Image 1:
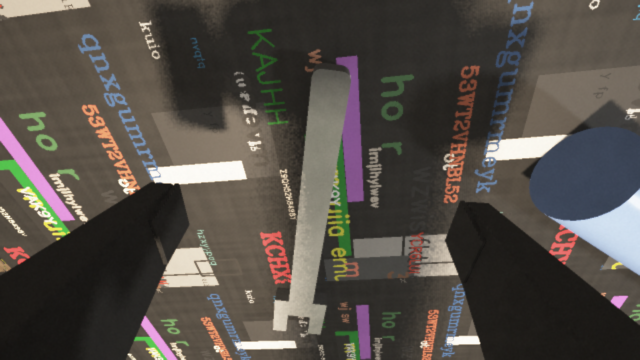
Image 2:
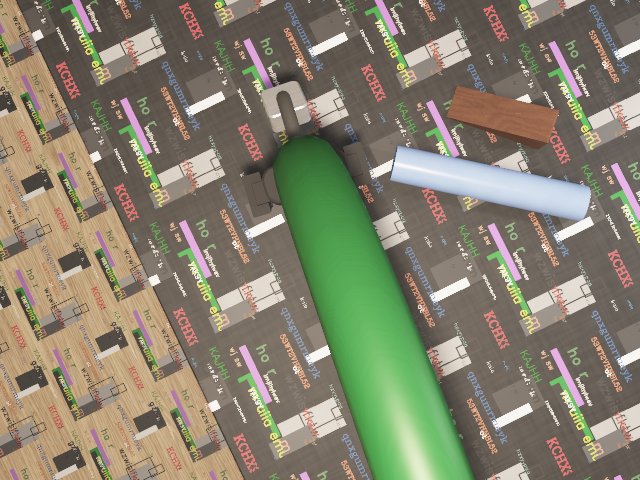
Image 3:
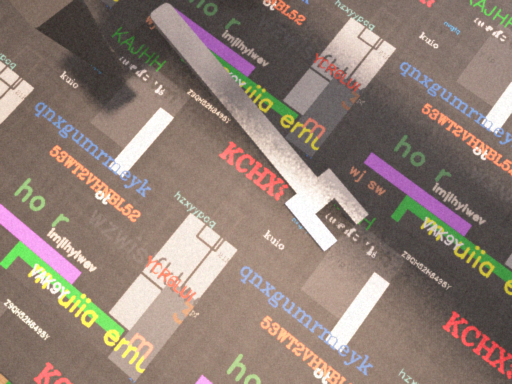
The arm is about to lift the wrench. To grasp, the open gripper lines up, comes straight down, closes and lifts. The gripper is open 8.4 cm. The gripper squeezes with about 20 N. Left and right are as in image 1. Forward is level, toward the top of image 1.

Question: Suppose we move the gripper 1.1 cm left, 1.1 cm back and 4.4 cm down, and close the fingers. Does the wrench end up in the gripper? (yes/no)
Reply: yes

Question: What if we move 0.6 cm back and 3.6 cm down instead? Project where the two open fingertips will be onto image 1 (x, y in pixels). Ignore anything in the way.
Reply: [221, 160] and [422, 173]
